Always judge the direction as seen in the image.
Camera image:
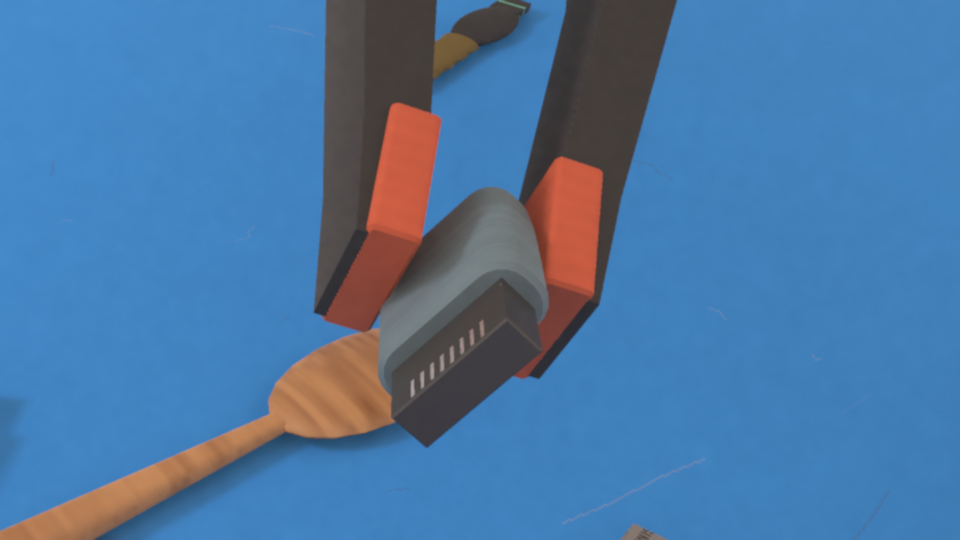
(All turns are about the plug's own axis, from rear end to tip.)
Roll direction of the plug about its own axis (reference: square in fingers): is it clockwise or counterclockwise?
Clockwise
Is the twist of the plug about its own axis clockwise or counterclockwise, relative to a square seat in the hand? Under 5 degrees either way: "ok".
Clockwise
